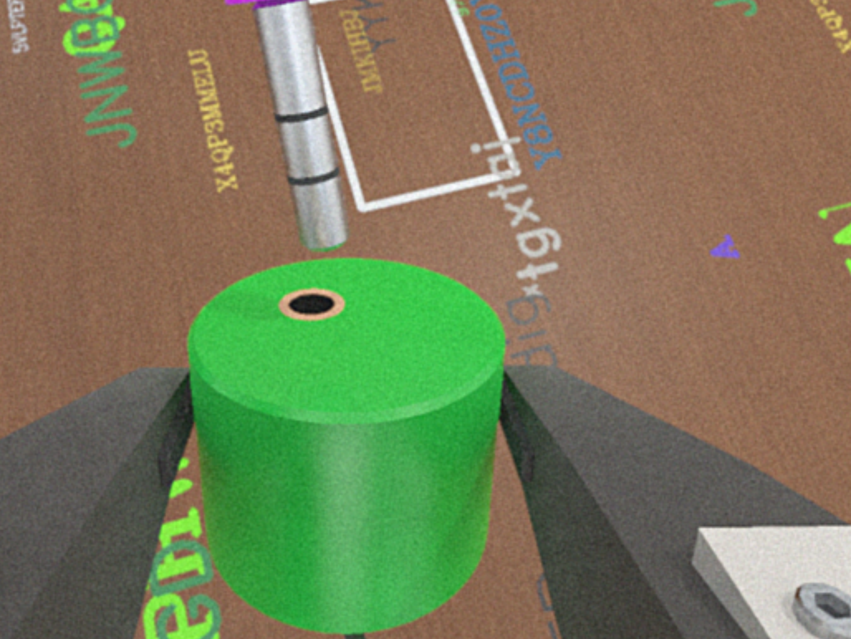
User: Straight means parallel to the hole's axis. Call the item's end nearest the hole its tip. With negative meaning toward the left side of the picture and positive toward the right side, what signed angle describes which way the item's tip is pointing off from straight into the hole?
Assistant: +9°

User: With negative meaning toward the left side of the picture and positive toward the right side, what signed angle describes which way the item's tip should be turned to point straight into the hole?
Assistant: -9°

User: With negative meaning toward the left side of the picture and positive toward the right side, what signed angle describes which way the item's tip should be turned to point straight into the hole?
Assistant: -9°

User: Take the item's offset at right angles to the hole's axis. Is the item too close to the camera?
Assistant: Yes.

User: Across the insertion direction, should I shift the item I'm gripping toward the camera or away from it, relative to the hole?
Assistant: I should shift it away from the camera.

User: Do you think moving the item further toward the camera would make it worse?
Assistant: Yes

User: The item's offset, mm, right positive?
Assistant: 2 mm
